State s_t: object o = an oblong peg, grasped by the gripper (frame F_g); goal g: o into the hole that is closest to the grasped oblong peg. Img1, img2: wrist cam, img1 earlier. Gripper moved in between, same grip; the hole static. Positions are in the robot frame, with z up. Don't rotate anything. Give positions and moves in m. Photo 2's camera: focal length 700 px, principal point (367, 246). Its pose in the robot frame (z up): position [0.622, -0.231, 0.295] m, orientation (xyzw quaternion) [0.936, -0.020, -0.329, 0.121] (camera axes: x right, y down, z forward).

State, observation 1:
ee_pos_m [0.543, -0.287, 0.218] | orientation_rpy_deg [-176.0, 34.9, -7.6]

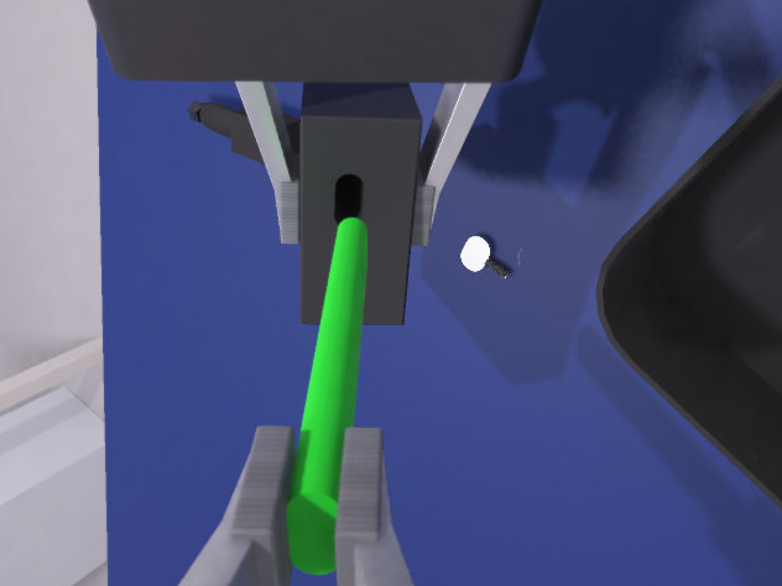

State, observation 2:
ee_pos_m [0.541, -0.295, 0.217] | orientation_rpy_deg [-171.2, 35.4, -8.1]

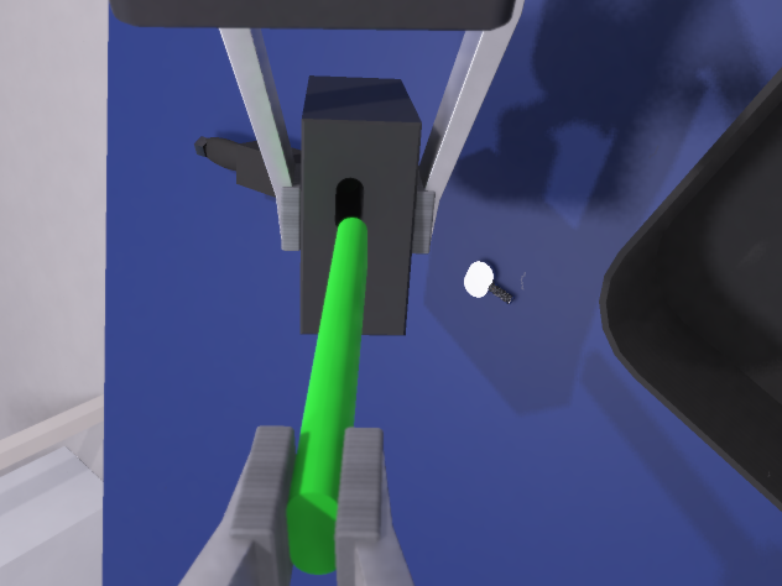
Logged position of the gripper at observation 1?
[0.543, -0.287, 0.218]
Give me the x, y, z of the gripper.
[0.541, -0.295, 0.217]
